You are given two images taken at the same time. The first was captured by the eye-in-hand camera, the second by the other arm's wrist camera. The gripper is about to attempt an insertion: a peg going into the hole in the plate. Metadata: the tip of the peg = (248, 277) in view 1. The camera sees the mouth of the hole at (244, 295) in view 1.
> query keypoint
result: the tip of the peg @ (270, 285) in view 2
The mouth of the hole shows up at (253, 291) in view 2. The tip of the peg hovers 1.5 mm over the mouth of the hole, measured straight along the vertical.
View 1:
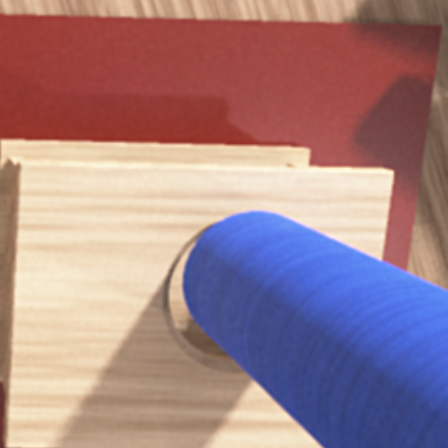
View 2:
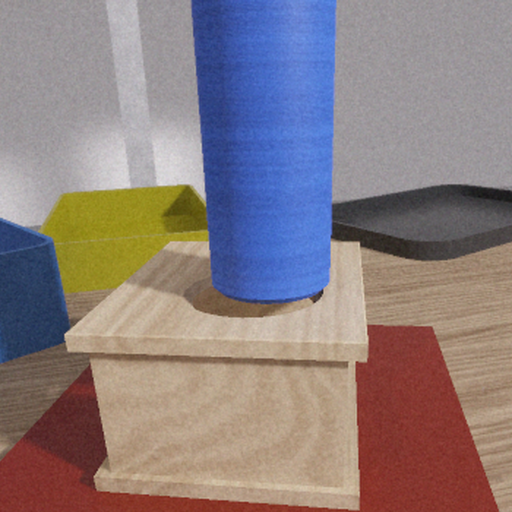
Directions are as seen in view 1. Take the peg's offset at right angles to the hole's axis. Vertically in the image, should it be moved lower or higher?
Lower

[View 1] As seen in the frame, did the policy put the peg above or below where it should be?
Above

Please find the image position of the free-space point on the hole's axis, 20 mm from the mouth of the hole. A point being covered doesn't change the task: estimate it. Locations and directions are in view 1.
(286, 327)

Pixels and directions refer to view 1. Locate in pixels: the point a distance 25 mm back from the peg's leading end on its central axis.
(304, 315)

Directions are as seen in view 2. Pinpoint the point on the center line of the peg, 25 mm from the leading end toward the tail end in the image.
(268, 176)

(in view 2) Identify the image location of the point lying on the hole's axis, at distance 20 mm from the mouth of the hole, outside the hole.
(249, 207)

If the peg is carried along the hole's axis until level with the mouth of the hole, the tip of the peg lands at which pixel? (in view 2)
(271, 291)

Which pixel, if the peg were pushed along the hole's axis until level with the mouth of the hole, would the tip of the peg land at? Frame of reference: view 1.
(246, 275)
